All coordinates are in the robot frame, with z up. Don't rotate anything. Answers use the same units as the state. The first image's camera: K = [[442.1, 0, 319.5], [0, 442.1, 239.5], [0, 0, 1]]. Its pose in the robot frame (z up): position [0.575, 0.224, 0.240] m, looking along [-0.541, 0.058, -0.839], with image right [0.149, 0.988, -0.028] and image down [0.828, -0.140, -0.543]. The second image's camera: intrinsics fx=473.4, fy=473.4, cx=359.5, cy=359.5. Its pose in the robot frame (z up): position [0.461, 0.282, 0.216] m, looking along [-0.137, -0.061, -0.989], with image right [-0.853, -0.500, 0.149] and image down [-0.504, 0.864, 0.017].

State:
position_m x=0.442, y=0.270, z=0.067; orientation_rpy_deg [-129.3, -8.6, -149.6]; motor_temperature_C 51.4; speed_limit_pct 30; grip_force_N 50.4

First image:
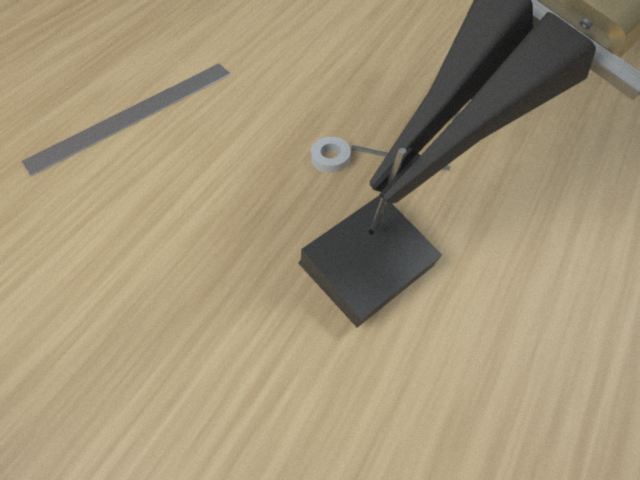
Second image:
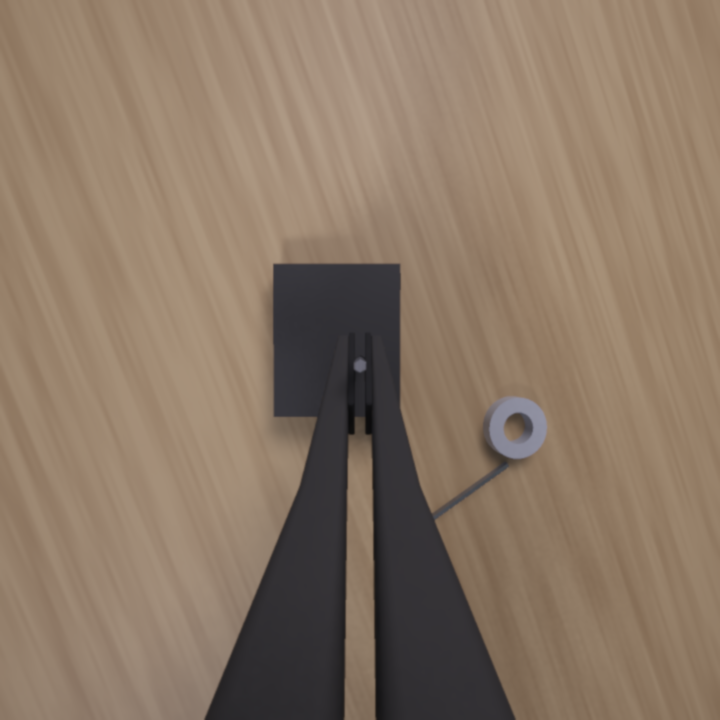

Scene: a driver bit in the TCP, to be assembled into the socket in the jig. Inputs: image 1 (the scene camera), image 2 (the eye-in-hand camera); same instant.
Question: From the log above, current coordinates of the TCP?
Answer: x=0.442, y=0.270, z=0.067
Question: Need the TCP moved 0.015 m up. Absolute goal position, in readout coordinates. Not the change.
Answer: x=0.442, y=0.270, z=0.082
